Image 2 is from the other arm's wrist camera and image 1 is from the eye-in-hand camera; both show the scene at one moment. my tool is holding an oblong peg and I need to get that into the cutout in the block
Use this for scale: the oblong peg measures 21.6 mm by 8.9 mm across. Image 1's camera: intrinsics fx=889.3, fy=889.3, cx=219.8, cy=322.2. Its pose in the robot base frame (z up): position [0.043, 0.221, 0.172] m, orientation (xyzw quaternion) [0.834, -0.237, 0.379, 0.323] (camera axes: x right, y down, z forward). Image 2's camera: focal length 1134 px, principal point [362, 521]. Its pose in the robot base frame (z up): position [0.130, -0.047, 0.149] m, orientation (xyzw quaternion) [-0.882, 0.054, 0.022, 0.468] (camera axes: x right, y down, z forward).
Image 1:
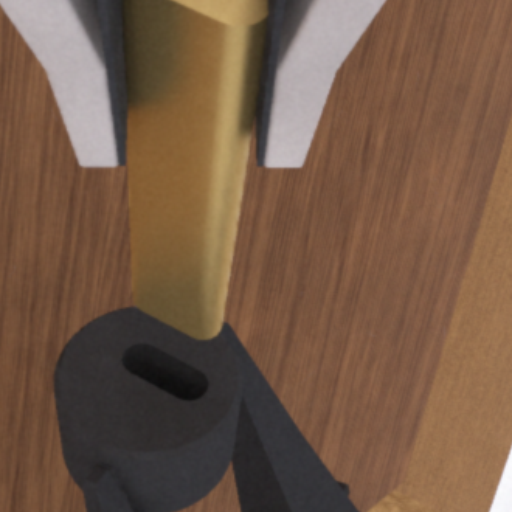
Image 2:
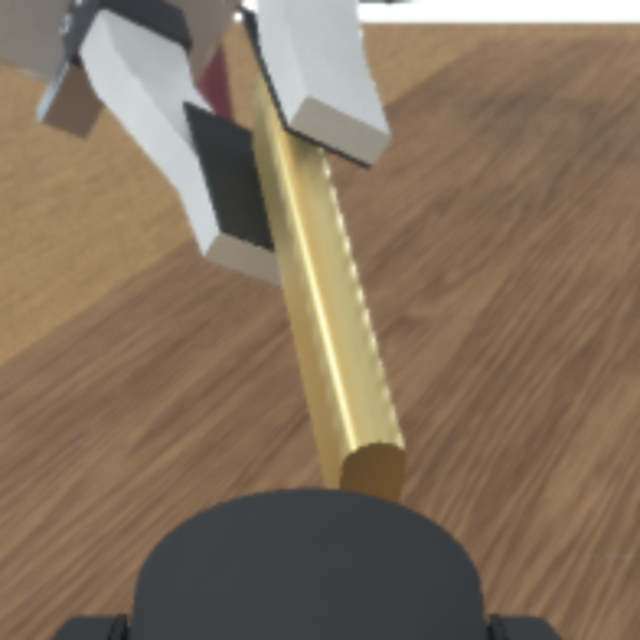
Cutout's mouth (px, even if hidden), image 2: [331, 588]
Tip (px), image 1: [177, 308]
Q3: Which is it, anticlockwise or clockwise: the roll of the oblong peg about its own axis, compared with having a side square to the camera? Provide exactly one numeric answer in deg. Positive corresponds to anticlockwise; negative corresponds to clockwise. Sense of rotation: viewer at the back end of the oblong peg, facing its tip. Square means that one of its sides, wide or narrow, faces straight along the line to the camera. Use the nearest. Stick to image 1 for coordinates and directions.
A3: -27
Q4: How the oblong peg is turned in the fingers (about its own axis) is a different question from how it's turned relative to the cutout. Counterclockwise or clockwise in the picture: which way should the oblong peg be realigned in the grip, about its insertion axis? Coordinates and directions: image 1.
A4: counterclockwise
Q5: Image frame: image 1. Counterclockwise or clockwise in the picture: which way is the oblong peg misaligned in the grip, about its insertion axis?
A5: clockwise
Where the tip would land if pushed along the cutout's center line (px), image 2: [374, 591]
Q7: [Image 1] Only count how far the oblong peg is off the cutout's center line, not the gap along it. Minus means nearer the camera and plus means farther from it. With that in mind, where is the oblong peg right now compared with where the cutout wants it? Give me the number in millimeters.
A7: +4.9 mm
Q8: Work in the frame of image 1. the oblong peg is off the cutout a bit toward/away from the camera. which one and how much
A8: away, 4.9 mm
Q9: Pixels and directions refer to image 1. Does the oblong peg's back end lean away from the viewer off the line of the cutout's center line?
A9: No
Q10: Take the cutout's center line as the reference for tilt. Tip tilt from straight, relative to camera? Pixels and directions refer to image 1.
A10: 11° away from the camera.
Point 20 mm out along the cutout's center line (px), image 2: [330, 476]
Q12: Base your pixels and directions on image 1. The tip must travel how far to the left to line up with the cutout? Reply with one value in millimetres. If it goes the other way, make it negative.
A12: 2.3
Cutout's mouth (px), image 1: [164, 371]
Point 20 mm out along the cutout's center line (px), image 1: [166, 317]
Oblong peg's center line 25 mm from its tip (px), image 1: [180, 247]
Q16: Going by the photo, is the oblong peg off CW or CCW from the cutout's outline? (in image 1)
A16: It's off 3° CCW.
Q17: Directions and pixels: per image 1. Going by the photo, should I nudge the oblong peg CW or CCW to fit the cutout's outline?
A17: Nudge it 3° CW.
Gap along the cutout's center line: 17.1 mm
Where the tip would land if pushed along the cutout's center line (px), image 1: [175, 354]
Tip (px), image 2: [369, 494]
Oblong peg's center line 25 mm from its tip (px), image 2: [338, 365]
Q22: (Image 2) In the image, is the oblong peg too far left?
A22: No
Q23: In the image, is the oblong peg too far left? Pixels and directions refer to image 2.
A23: No
